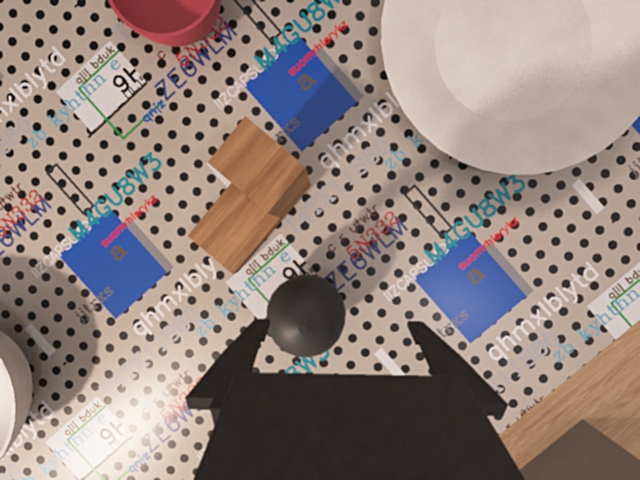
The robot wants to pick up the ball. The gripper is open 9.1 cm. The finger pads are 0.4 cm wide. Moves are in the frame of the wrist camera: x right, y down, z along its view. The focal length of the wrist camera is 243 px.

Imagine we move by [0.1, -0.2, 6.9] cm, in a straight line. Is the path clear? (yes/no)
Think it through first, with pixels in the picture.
Path of the gripper's tip: [338, 321] to [333, 295]
Height above the table: 7.1 cm to 0.2 cm
After 1.6 cm, a finger hits the ball at [274, 315].
Answer: no

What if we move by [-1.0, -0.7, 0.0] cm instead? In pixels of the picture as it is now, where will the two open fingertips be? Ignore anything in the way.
[254, 310] and [391, 312]

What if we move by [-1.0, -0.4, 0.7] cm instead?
[258, 311] and [389, 313]
